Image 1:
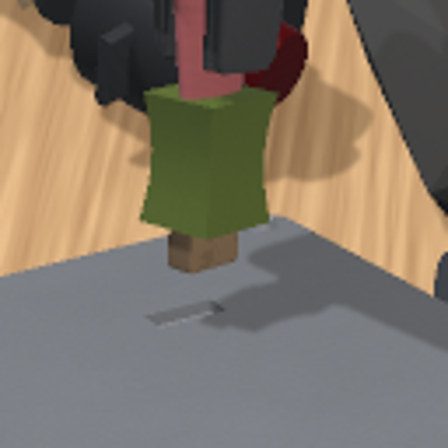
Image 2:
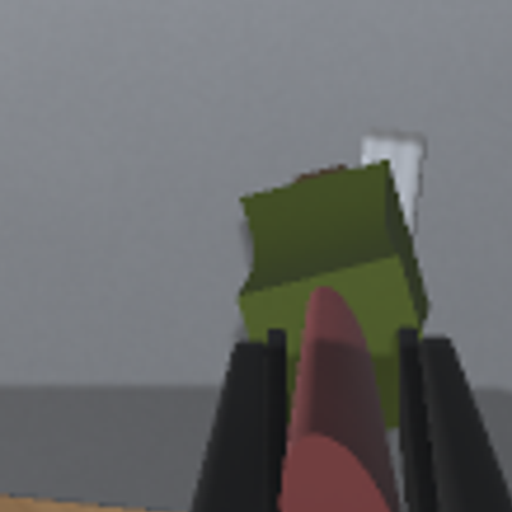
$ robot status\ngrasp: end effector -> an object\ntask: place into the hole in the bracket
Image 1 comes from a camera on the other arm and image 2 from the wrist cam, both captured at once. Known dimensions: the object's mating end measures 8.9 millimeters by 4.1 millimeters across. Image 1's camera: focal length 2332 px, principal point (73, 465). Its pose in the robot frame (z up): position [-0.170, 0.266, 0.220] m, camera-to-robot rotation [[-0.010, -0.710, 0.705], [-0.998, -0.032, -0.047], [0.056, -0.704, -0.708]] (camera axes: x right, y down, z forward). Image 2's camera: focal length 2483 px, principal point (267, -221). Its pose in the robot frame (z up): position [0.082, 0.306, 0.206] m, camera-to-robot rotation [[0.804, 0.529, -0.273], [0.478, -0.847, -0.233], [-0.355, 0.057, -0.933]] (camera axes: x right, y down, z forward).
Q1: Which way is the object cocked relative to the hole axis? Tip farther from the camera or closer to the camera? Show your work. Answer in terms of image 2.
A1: Tip at (333, 221)
30 mm back along its center line: (344, 417)
If it were straight, that would be at (357, 357)
The difference has a component of 58.2 px farther from the camera
At about 15.31 px/mm, that's 58.2 / 15.31 = 3.8 mm
Its tail end leans asin(3.8 / 30) = 7° that way, so its tip points closer to the camera
Answer: closer
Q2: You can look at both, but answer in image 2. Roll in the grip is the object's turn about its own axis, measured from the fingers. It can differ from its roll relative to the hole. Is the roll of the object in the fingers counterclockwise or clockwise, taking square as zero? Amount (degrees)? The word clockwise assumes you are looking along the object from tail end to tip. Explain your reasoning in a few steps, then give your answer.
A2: Across its tip, its midline runs from (308, 227) to (359, 215)
Square in the fingers, that would run from (307, 222) to (360, 220)
So it's rolled about 14° counterclockwise
Answer: counterclockwise, 14 deg
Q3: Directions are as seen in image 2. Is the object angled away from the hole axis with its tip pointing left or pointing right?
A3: right
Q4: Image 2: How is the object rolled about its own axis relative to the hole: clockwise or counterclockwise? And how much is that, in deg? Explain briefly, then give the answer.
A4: Across its tip, its midline runs from (308, 227) to (359, 215)
Matched to the hole, that would run from (307, 218) to (359, 224)
So it's rolled about 22° counterclockwise
Answer: counterclockwise, 22 deg
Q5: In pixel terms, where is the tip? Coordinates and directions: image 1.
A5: (202, 264)
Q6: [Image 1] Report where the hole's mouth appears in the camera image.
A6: (185, 313)
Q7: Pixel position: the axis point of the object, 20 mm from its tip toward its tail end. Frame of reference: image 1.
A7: (210, 106)
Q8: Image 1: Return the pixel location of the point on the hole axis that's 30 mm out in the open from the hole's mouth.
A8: (165, 85)
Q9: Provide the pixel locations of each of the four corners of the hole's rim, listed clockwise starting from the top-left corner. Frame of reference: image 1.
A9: (144, 316), (210, 299), (227, 309), (160, 327)
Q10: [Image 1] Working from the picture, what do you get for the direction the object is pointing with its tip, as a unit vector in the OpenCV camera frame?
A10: [-0.03, 0.93, 0.38]
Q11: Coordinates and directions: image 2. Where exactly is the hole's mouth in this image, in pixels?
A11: (389, 189)
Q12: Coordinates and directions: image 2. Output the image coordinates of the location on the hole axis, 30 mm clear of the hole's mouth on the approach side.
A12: (421, 312)
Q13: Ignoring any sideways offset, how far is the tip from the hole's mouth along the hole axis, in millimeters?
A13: 7.9 mm
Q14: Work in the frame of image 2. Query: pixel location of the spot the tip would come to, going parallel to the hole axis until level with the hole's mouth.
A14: (328, 192)
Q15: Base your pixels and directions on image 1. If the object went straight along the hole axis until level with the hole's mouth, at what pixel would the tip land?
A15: (207, 322)
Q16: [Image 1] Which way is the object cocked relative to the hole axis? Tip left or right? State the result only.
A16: left
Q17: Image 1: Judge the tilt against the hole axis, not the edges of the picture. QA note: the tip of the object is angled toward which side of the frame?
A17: Left
